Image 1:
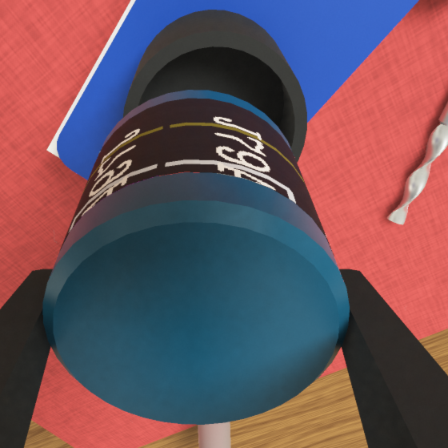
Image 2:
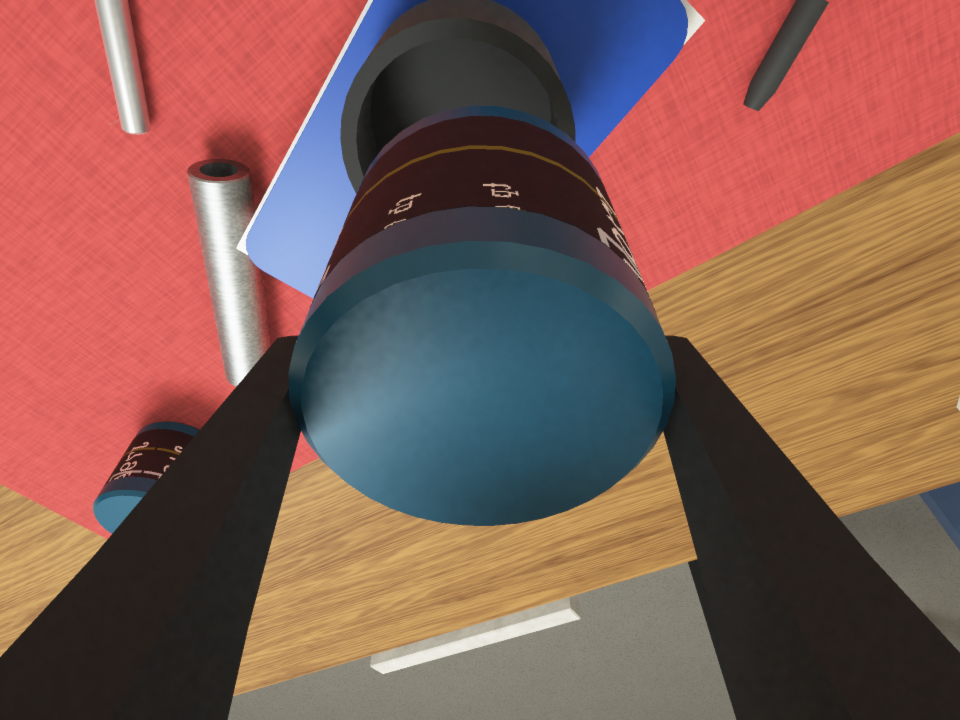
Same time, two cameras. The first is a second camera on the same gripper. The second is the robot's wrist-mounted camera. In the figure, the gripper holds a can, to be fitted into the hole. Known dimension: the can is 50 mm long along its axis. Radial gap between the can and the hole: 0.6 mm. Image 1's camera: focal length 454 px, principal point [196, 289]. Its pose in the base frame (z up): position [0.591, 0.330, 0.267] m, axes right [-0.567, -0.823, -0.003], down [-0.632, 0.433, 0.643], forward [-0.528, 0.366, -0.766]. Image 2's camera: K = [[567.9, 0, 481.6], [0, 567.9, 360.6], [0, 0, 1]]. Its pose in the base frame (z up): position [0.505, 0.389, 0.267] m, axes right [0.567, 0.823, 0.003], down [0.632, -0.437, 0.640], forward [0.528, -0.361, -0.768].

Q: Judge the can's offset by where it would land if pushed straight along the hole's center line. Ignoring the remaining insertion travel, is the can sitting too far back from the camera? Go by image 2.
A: Yes.
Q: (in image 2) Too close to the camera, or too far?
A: Too far.
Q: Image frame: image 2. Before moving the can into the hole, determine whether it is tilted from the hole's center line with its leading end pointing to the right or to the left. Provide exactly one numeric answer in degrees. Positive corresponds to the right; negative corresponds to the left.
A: 0
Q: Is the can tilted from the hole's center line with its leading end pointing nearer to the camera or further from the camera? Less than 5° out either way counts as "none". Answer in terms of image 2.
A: none
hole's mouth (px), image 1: [214, 134]
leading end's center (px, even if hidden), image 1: [196, 192]
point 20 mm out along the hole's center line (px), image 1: [216, 162]
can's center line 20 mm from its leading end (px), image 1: [196, 238]
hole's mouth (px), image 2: [458, 152]
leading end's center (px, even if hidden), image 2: [482, 235]
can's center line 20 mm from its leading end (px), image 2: [482, 291]
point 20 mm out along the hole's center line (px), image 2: [455, 185]
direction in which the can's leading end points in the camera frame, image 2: [0.00, -0.64, 0.77]
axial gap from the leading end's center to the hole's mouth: 40.1 mm
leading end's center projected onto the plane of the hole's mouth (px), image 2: [481, 158]
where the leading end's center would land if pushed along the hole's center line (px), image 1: [196, 130]
